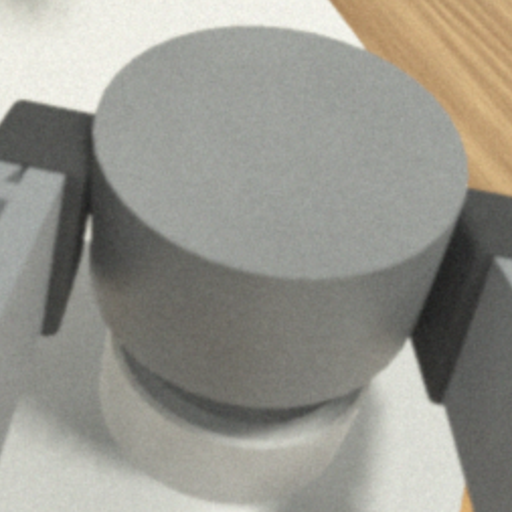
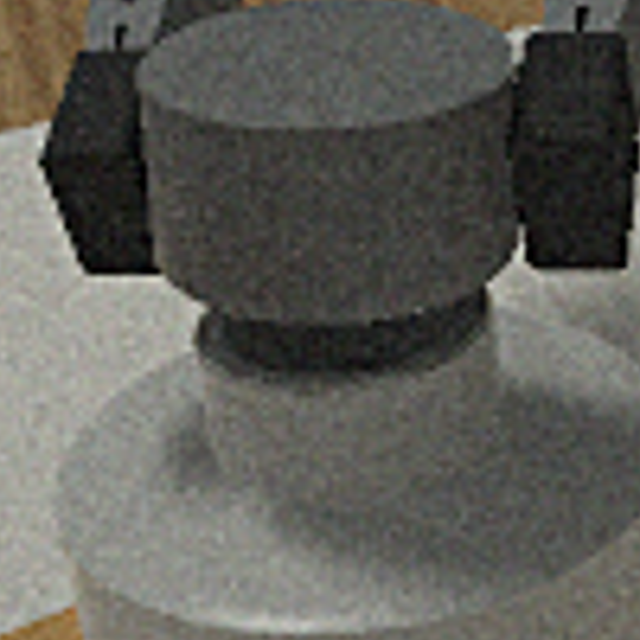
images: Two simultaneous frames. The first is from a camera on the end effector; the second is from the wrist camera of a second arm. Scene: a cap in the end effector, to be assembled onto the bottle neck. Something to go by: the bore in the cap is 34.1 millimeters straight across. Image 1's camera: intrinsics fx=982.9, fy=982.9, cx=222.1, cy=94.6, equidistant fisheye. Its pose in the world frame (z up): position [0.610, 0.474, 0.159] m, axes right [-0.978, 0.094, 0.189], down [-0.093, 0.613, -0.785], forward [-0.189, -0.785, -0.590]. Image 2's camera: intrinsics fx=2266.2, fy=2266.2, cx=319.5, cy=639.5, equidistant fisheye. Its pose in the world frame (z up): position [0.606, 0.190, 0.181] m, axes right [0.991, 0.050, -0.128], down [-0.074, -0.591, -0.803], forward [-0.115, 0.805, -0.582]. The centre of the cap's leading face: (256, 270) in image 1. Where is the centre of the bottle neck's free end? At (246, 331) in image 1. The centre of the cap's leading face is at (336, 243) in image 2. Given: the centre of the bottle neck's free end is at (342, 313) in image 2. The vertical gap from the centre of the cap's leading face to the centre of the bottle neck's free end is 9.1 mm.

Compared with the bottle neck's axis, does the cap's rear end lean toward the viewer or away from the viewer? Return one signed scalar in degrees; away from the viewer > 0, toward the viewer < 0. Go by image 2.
+1
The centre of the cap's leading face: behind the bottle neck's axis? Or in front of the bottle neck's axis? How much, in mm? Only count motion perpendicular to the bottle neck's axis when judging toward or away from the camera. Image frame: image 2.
in front, 1.6 mm
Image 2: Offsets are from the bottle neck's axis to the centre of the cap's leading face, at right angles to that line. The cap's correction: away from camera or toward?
Away from the camera.
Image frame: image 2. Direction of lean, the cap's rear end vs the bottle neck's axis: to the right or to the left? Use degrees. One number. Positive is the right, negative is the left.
+5
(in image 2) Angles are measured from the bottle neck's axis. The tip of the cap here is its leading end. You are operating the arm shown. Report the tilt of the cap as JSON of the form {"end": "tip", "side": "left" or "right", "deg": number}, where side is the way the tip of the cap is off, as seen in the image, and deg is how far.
{"end": "tip", "side": "left", "deg": 5}
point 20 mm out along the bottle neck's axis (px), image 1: (285, 212)
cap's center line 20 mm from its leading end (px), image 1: (283, 137)
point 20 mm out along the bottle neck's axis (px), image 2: (318, 141)
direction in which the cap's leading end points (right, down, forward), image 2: [0.05, 0.82, 0.57]
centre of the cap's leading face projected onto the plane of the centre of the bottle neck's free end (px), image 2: (346, 320)
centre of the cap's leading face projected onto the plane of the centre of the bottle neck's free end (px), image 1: (240, 321)
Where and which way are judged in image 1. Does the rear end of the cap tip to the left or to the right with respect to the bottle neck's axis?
left
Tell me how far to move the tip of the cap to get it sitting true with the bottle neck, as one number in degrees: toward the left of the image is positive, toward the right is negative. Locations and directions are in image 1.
4°
